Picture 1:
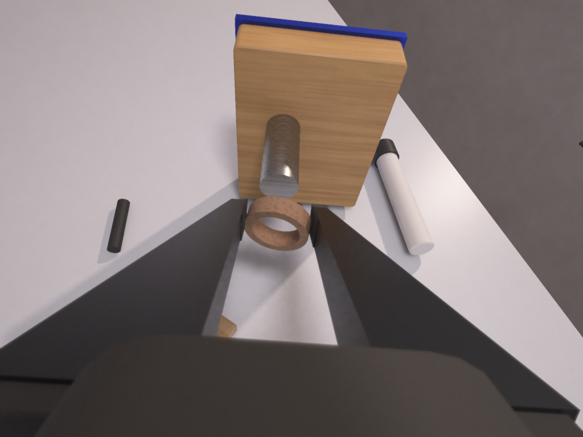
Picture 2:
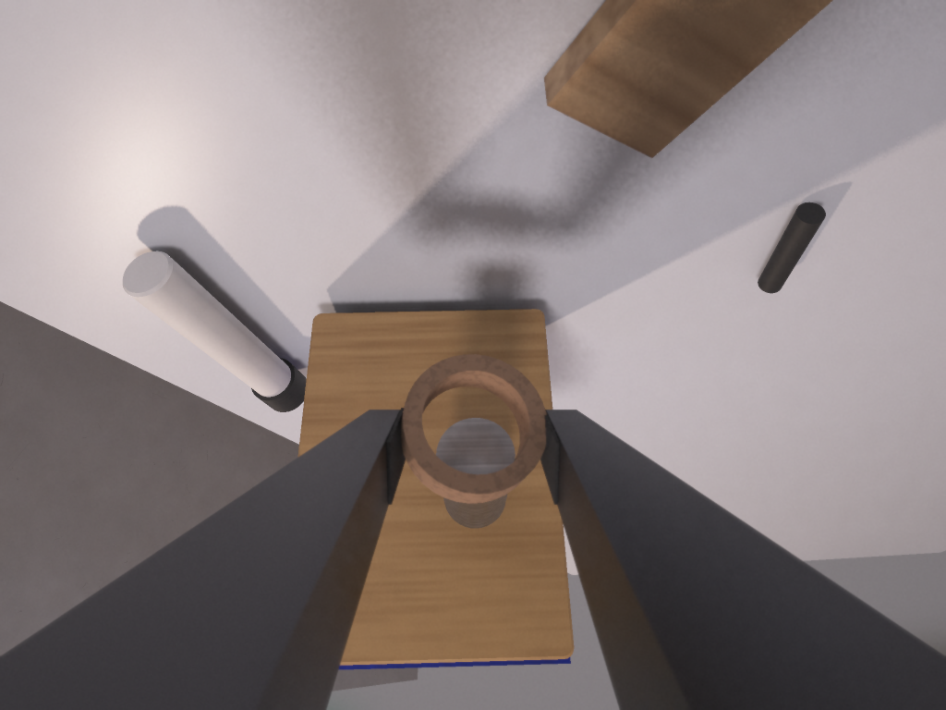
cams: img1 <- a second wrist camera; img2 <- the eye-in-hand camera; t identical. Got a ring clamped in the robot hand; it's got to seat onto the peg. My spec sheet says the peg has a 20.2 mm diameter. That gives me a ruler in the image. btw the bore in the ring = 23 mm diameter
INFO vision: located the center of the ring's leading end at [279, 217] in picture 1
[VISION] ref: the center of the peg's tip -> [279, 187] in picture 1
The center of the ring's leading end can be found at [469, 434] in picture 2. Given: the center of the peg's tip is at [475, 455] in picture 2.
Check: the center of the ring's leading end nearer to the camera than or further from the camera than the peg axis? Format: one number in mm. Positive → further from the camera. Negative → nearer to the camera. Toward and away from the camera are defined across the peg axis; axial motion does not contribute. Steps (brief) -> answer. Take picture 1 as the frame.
Picture 1: leading end at [279, 217], peg at [279, 187]
Picture 2: leading end at [469, 434], peg at [475, 455]
Let g be the gap along the axis, d the offset away from picture 1's camera, and s the offset to the right in picture 1
s ≈ 1.5 mm
In picture 1 it looks 14.3 mm out along the axis: 0.76 g + 0.65 d = 14.3
In picture 2 it looks 4.6 mm out along the axis: 0.29 g + 0.96 d - 0.06 s = 4.6
Solving: g = 19.7 mm, d = -1.1 mm
Final answer: -1.1
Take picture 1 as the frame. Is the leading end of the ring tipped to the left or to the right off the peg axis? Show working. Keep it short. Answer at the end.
Leading end at [279, 217]
10 mm back along its center line: [275, 233]
If it were straight, that would be at [278, 234]
The difference has a component of 3.5 px to the left
At about 2.14 px/mm, that's 3.5 / 2.14 = 1.6 mm
Its tail end leans asin(1.6 / 10) = 9° that way, so its leading end points to the right
Final answer: right
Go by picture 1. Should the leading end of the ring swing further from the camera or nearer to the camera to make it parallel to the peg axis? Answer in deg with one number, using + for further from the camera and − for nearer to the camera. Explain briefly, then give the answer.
Leading end at [279, 217]
10 mm back along its center line: [275, 233]
If it were straight, that would be at [278, 234]
The difference has a component of 0.1 px nearer to the camera
At about 1.17 px/mm, that's 0.1 / 1.17 = 0.1 mm
Its tail end leans asin(0.1 / 10) = 1° that way, so its leading end points further from the camera
Final answer: -1
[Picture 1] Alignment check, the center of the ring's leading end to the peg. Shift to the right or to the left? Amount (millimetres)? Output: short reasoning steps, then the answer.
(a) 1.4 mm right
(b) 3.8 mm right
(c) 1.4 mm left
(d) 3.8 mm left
Leading end at [279, 217], peg at [279, 187]
Gap along the axis ≈ 19.6 mm
Pushed straight on, it lands at [281, 186]
Its miss has a component of 2.8 px to the right
Scale that way ≈ 1.94 px/mm
Offset = 2.8 / 1.94 = 1.4 mm
Final answer: c
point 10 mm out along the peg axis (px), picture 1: [277, 202]
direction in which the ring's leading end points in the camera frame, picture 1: [0.20, -0.78, 0.59]
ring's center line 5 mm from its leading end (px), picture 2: [473, 426]
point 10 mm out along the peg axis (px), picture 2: [475, 443]
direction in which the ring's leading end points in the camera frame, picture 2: [-0.16, 0.43, 0.89]
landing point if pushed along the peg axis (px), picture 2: [470, 459]
